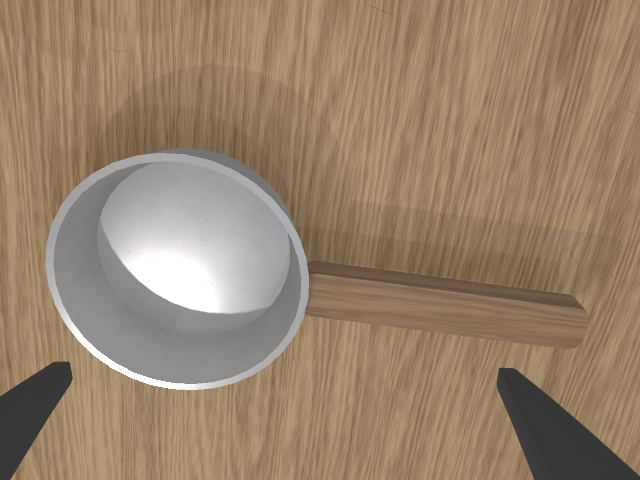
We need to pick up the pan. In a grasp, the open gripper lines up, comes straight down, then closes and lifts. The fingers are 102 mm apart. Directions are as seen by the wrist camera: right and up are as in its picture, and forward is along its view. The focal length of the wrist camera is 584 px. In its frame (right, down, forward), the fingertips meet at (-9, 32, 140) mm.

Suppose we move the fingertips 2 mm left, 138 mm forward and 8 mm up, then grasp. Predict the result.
A finger hits the pan on the way in.
